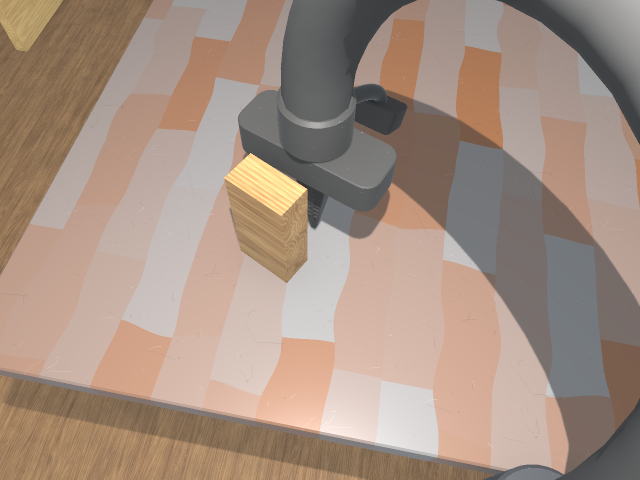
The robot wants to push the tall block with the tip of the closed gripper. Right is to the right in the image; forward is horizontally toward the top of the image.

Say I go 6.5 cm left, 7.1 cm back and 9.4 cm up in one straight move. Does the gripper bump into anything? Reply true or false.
true
